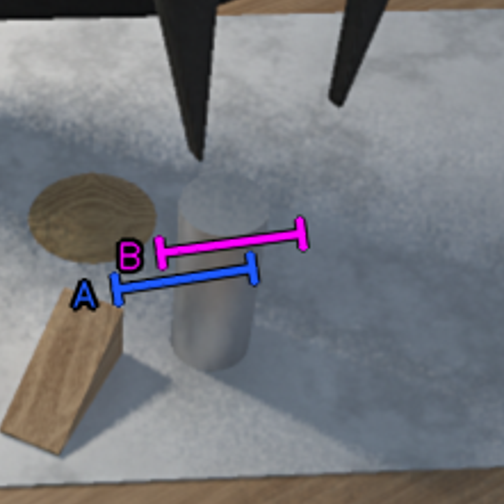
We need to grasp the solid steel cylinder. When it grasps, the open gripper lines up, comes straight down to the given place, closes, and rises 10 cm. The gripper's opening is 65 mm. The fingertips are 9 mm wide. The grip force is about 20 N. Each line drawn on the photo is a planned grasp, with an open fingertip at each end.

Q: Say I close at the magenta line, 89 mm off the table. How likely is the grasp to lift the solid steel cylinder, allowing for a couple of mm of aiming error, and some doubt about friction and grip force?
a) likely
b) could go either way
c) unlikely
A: c
